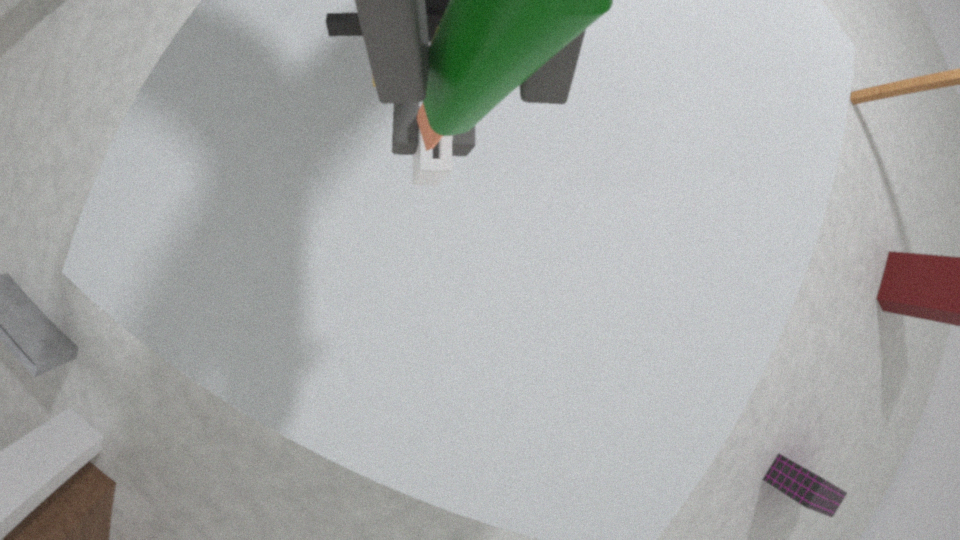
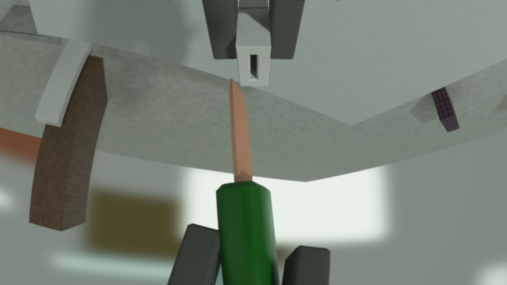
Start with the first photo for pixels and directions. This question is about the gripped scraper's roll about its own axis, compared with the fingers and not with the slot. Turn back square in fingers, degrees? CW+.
+17.1°

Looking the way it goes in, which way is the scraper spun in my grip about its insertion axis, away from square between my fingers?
Counterclockwise

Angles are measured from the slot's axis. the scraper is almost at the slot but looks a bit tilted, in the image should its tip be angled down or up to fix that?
its tip should be angled up.

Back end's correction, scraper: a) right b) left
b

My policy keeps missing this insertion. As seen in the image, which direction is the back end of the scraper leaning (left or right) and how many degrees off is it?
Right, 5.0 degrees

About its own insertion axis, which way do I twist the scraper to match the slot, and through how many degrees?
Clockwise, through 16.6 degrees.

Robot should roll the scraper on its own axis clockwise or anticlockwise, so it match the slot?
clockwise

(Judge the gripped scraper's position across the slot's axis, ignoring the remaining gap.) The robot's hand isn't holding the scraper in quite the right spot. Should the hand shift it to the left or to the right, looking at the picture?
It should shift it to the right.

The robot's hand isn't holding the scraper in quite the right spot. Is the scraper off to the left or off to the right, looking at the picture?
It's off to the left.

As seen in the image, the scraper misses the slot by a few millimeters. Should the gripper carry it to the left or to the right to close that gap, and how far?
To the right, 6.7 mm
